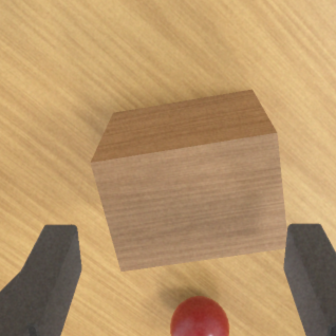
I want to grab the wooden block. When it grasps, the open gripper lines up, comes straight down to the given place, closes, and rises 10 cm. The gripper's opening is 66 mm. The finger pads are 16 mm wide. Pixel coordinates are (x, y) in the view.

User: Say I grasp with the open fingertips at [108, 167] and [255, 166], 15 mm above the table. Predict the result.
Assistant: A finger hits the wooden block on the way in.
